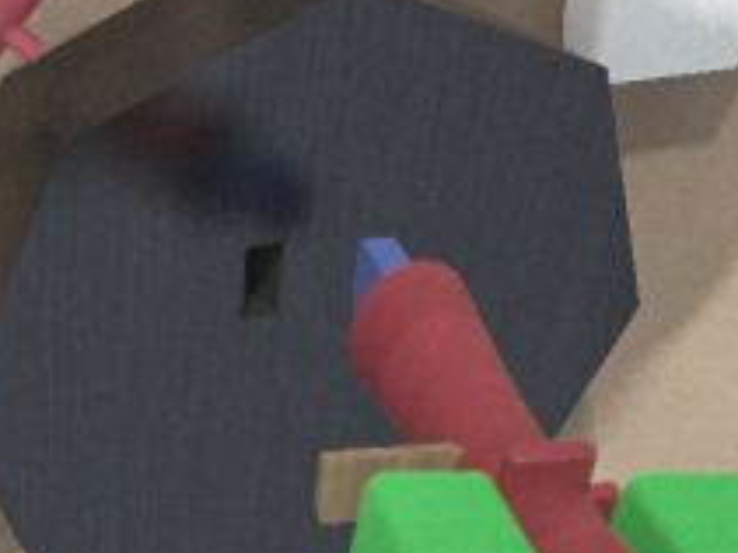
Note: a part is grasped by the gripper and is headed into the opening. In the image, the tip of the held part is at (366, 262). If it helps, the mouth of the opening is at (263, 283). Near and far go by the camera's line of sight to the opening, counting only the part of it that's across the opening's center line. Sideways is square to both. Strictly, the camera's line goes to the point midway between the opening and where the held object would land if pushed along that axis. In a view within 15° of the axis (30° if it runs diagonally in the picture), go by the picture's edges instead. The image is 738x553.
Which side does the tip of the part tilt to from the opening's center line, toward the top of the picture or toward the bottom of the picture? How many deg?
Up, 10°
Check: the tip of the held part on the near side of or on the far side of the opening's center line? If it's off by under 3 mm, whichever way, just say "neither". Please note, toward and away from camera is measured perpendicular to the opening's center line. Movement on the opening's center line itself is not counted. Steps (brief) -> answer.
Tip at (366, 262), opening at (263, 283)
Gap along the axis ≈ 6.7 mm
Pushed straight in, it lands at (332, 234)
Its miss has a component of 16.2 px to the far side
Scale that way ≈ 8.07 px/mm
Offset = 16.2 / 8.07 = 2.0 mm
Answer: neither
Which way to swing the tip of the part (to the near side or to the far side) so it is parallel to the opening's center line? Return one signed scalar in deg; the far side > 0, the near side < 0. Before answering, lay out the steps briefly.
If it were straight, the part would be seen about 40° from end-on
It's seen about 31° from end-on
Its back end leans 40 - 31 = 9° to the near side, so its tip points to the far side
Answer: -9
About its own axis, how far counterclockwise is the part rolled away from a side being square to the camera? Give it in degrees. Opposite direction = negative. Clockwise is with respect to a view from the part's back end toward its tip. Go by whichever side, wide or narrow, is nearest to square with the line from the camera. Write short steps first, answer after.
Across its tip, its midline runs from (356, 262) to (377, 261)
Square to the camera, that would run from (357, 267) to (376, 256)
So it's rolled about 32° clockwise
Answer: -32
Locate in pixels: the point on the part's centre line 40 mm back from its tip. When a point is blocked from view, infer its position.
(521, 515)
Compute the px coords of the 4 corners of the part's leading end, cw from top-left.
(358, 239), (380, 238), (374, 284), (353, 285)
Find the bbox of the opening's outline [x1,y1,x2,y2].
[242, 243, 286, 322]
